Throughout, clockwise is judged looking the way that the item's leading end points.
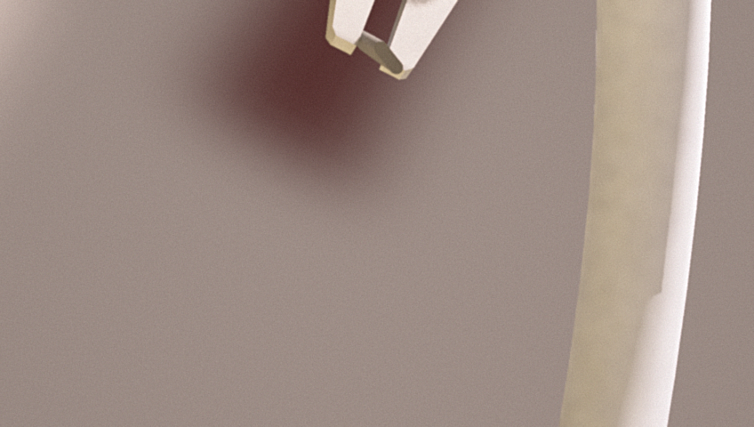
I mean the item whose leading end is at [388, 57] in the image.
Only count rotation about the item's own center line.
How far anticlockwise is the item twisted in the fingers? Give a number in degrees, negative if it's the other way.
24

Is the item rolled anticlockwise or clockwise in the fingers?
Anticlockwise
